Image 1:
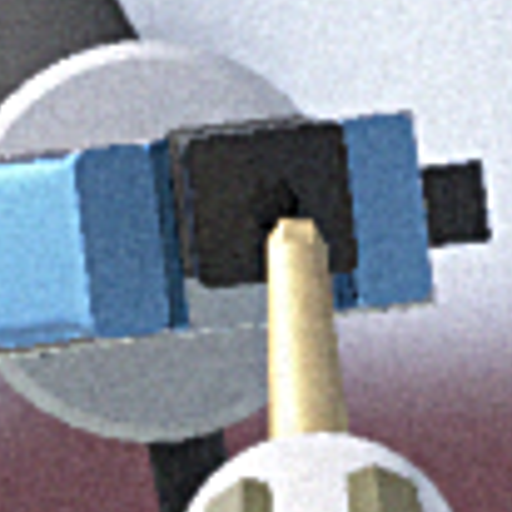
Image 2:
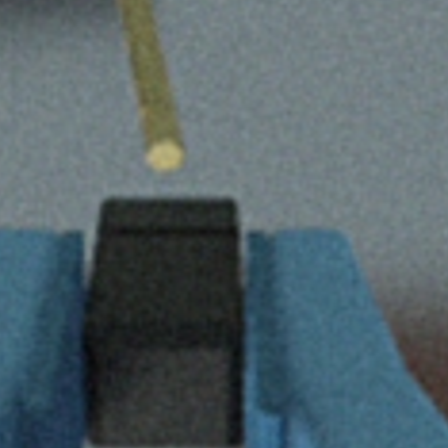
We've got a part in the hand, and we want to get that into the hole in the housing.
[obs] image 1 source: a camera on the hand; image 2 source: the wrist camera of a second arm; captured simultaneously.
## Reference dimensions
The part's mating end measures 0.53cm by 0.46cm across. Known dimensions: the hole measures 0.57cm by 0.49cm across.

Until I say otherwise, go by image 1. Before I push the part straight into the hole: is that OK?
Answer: Not yet. Tilt the part's tail end 7° to the right and 8° toward the top of the picture, pivoting on its tip. Roll it 8° anticlockwise, as seen from its tail end. Shift the part 0.001 m to the right and 0.002 m toward the top of the picture. Then slide it straight in.
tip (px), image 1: (296,244)
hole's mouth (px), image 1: (273,205)
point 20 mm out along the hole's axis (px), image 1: (301,219)
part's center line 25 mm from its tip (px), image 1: (301,312)
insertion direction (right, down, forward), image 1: [-0.13, -0.08, 0.99]
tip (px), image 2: (166,155)
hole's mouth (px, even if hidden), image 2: (170,254)
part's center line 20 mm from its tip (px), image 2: (150,81)
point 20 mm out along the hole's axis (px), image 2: (173,178)
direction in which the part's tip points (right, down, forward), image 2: [0.11, 0.55, -0.83]
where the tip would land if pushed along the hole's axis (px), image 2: (161,240)
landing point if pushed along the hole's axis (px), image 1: (265,226)
